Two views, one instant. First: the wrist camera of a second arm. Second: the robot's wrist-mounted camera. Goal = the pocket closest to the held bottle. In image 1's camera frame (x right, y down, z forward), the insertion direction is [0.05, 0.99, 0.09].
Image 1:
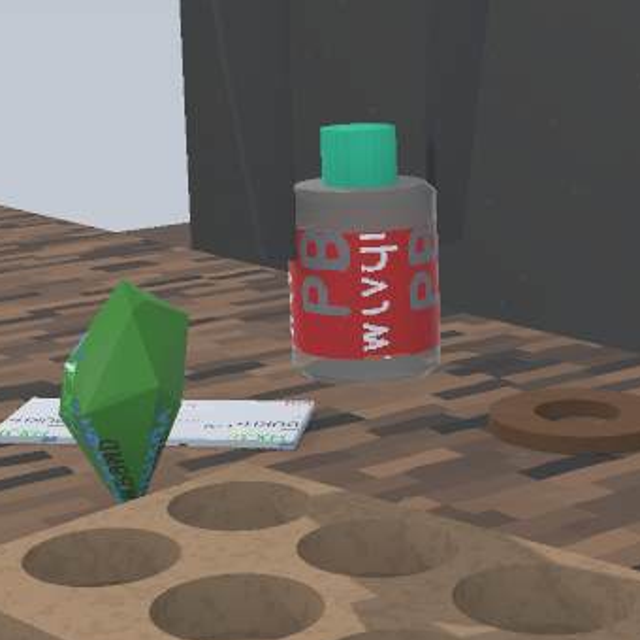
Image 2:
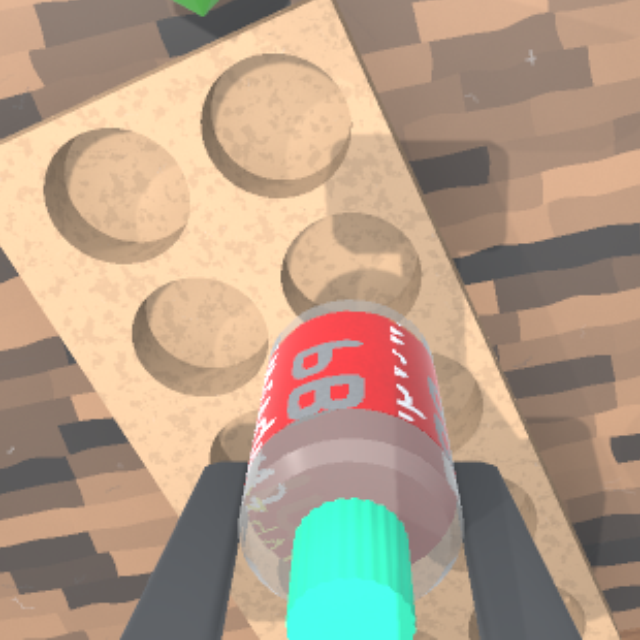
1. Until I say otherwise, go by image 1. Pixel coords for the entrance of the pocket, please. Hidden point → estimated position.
[376, 546]
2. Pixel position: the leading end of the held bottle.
[366, 369]
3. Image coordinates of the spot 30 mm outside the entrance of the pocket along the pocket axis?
[371, 411]
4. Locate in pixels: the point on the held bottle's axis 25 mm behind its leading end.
[362, 254]
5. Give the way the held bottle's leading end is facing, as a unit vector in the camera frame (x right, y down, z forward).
[0.05, 0.99, 0.09]
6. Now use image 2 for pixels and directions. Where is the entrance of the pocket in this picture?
[351, 277]
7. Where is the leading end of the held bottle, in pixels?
[350, 367]
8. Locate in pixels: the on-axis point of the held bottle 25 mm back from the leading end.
[350, 461]
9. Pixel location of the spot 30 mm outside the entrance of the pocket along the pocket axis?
[351, 346]
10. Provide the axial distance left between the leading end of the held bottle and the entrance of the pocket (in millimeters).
39.1
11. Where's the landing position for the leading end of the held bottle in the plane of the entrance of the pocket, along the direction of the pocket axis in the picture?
[350, 272]
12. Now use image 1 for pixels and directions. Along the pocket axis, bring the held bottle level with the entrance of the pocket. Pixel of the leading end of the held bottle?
[373, 544]
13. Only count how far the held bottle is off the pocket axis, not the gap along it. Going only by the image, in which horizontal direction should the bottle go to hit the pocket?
Rightward
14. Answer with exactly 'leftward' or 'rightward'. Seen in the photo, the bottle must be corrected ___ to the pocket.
rightward
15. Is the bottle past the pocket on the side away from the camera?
Yes
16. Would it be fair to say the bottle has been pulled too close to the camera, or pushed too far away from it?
pushed
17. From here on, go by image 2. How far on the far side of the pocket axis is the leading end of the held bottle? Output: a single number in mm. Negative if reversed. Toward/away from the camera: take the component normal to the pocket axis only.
-1.5
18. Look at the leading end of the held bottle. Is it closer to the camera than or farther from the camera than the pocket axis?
closer
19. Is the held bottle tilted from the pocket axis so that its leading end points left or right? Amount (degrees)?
0°
